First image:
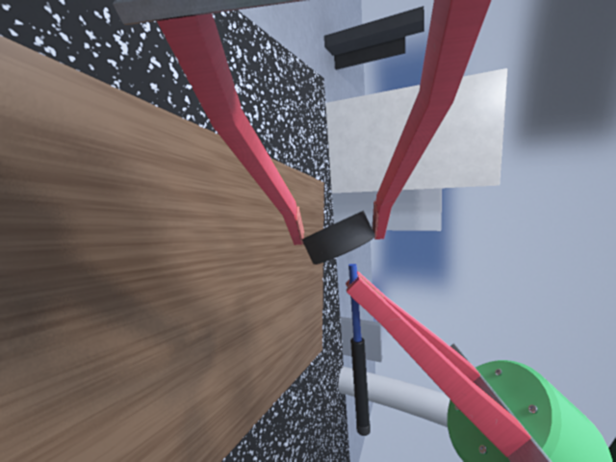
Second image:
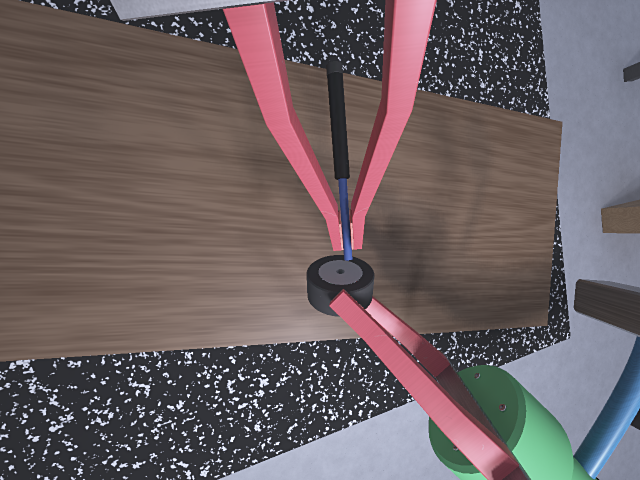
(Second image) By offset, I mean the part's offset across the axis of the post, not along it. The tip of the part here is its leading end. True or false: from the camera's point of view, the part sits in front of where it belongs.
False
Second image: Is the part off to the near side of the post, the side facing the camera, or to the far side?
far
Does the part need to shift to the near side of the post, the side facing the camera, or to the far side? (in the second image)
near
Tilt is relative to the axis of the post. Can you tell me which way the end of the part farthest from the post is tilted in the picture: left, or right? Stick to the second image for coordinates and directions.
Left
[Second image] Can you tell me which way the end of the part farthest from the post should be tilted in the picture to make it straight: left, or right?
Right
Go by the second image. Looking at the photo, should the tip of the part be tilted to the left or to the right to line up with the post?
To the left.
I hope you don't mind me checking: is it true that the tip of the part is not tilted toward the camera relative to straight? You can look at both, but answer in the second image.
No
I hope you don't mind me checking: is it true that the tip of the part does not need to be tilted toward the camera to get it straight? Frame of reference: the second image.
Yes
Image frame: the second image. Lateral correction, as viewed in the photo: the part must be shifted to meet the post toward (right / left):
Right
